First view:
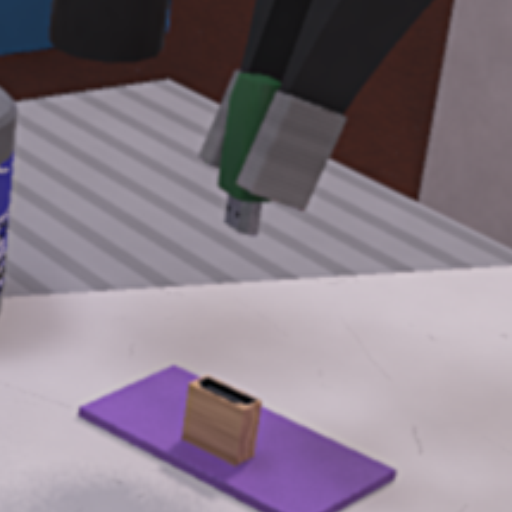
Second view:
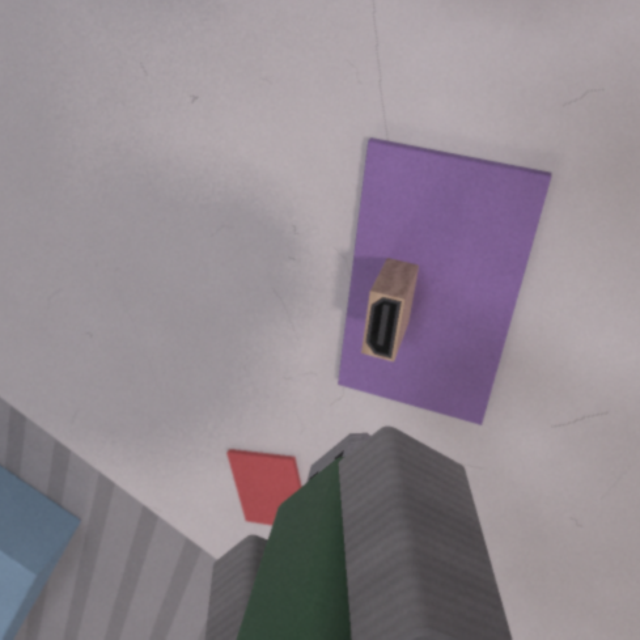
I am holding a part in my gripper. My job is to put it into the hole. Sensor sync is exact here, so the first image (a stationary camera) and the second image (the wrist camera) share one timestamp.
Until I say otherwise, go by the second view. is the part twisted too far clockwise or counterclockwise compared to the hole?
clockwise

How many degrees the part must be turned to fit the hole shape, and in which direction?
34.5° counterclockwise

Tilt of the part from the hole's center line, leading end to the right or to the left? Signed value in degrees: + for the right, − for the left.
-7.0

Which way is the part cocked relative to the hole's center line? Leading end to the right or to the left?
Left

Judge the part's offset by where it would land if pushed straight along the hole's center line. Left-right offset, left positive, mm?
-2.3 mm

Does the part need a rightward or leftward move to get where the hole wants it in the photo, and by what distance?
Leftward, 2.3 mm

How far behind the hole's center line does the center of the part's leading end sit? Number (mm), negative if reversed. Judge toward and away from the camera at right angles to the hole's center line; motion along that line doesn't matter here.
-5.3

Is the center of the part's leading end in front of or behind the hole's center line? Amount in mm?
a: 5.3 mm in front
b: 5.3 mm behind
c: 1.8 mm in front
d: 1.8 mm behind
a

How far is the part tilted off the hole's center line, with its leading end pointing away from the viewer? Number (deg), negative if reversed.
6.5

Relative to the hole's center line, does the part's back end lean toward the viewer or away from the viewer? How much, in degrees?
6.5° toward
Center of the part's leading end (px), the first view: [239, 228]
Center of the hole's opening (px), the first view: [225, 391]
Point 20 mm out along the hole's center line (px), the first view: [234, 324]
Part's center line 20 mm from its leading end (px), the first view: [250, 152]
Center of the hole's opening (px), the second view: [382, 327]
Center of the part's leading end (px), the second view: [340, 456]
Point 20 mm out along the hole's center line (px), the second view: [359, 380]
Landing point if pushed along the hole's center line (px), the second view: [399, 313]
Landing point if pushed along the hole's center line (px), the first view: [218, 381]

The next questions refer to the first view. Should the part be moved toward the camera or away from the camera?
toward the camera

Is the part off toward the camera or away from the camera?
away from the camera
